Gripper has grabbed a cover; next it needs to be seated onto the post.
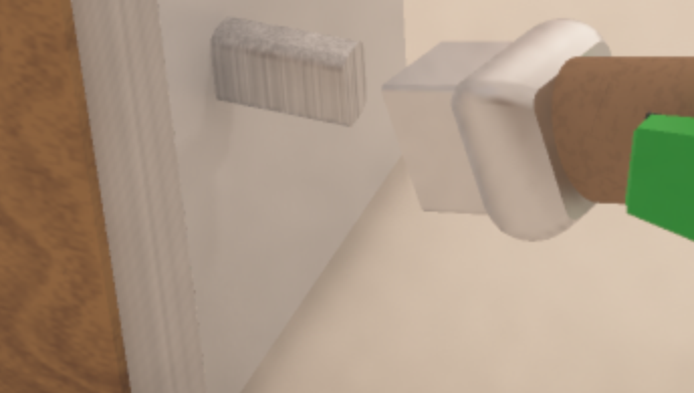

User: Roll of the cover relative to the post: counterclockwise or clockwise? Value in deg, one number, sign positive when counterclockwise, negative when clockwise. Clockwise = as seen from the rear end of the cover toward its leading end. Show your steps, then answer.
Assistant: Across its leading end, its midline runs from [411, 62] to [453, 188]
Matched to the post, that would run from [408, 64] to [456, 185]
So it's rolled about 4° clockwise
Answer: -4
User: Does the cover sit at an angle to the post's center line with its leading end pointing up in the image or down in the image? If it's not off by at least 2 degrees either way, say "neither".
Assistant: Down
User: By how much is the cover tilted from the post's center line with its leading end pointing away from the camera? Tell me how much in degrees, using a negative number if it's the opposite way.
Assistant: 24
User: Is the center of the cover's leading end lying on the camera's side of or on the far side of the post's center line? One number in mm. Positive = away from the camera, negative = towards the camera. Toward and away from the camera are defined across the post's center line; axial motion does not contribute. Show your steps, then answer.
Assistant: Leading end at [432, 125], post at [355, 84]
Gap along the axis ≈ 13.8 mm
Pushed straight on, it lands at [340, 107]
Its miss has a component of 10.2 px towards the camera
Scale that way ≈ 2.55 px/mm
Offset = 10.2 / 2.55 = 4.0 mm
Answer: -4.0
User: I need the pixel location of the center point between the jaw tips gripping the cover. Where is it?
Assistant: [662, 134]
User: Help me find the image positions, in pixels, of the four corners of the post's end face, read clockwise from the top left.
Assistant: [363, 35], [367, 105], [347, 132], [342, 62]
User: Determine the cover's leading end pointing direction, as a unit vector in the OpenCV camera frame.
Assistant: [-0.78, -0.03, 0.62]
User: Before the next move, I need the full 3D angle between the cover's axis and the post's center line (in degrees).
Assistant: 25 degrees
